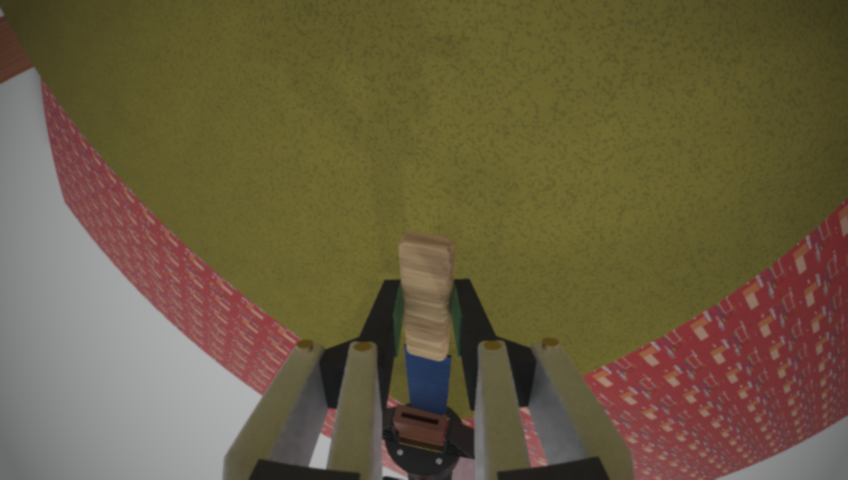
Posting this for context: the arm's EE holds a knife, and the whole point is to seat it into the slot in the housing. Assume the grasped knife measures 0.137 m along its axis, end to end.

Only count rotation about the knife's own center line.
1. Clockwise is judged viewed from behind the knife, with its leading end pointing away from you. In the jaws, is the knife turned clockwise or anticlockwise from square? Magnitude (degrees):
clockwise, 18°
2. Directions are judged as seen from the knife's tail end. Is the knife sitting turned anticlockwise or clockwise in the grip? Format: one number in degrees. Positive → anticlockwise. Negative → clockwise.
-18
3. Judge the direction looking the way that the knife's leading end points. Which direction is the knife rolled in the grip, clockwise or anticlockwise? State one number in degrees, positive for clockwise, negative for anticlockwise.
18
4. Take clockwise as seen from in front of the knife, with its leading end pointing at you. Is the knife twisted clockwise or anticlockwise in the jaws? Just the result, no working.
anticlockwise
